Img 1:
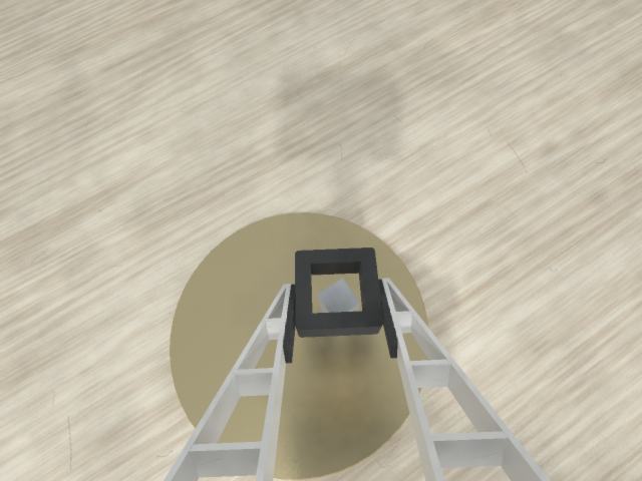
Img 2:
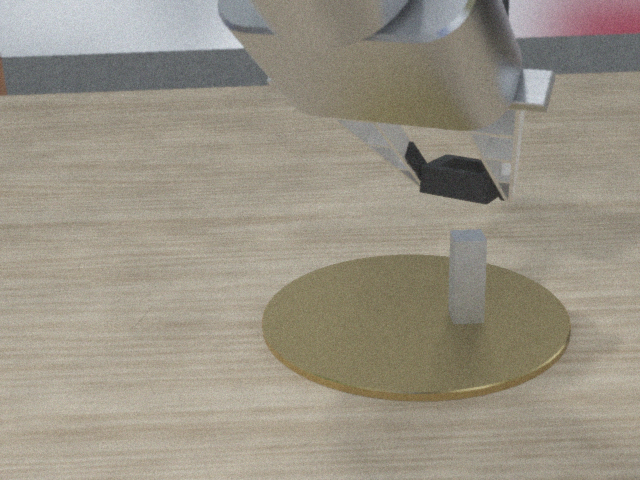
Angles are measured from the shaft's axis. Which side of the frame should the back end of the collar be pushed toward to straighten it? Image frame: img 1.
Left

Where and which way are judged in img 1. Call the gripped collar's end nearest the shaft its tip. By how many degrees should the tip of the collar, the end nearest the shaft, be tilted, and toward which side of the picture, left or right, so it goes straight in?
2° to the right

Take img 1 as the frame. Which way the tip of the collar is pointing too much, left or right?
It points too much to the left.

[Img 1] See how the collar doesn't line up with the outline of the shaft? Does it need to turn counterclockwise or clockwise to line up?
counterclockwise

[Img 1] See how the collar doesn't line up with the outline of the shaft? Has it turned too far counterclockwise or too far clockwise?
clockwise

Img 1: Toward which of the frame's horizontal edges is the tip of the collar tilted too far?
Toward the bottom edge

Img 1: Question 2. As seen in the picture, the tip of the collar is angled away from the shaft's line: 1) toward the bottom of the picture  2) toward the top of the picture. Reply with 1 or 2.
1

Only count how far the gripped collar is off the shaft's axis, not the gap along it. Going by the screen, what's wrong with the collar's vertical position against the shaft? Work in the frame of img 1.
It's low

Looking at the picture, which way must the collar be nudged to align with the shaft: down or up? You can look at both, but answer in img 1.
Up
